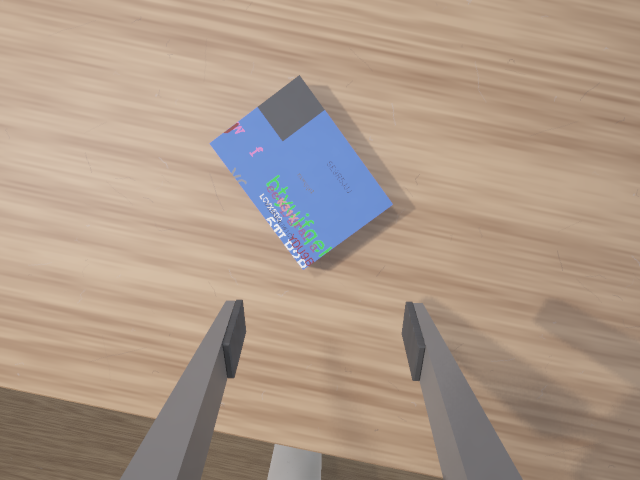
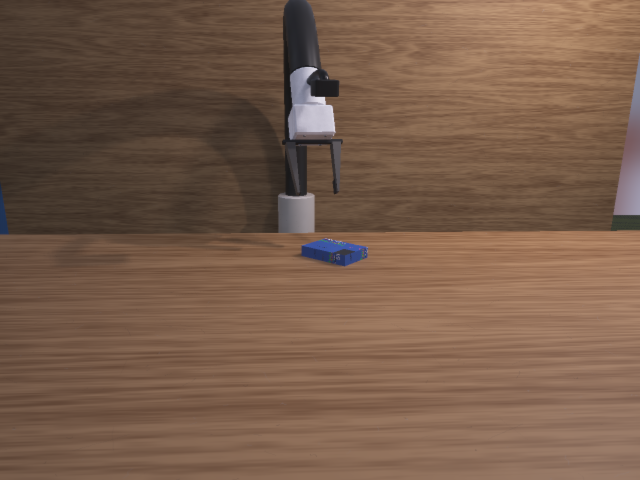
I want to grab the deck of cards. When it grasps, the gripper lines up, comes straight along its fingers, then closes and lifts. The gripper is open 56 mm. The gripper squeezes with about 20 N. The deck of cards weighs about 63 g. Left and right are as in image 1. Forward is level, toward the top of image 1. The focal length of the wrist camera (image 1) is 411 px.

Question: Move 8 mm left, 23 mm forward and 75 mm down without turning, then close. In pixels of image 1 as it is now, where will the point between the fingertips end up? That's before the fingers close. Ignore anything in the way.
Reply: (309, 238)

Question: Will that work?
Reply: No

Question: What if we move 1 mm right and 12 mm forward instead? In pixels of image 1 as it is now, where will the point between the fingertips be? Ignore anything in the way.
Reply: (327, 282)

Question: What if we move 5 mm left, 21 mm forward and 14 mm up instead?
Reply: (309, 262)

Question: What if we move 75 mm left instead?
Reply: (114, 315)

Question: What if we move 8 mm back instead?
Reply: (323, 338)
